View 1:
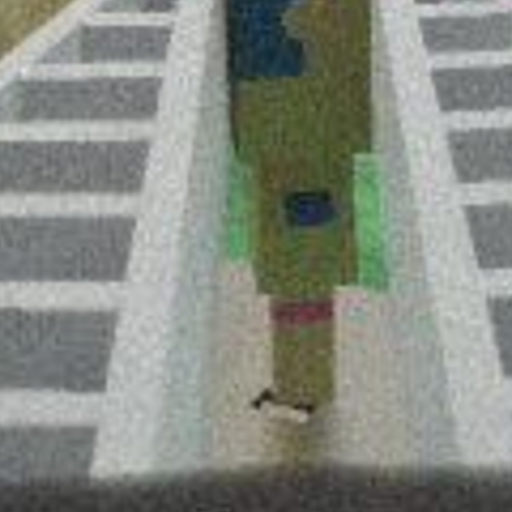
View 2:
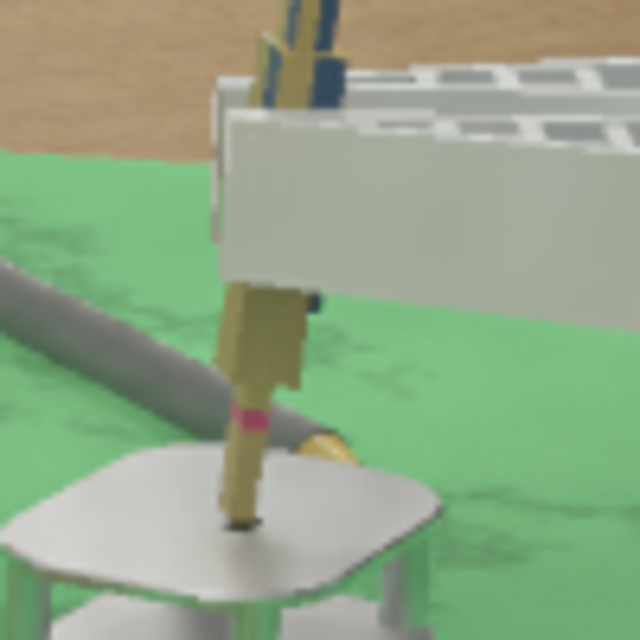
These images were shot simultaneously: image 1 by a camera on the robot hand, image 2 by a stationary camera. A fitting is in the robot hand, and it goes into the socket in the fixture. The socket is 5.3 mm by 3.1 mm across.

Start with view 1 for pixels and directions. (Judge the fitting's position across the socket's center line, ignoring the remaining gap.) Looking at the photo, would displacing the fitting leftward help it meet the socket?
Yes
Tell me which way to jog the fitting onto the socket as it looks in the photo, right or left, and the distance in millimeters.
Left, 1.7 millimeters
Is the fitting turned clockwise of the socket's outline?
No.
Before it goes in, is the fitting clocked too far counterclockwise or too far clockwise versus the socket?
counterclockwise
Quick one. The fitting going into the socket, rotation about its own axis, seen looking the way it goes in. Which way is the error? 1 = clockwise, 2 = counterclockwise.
2
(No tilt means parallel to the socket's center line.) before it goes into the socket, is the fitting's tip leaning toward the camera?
no
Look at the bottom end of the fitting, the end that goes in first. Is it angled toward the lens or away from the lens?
away
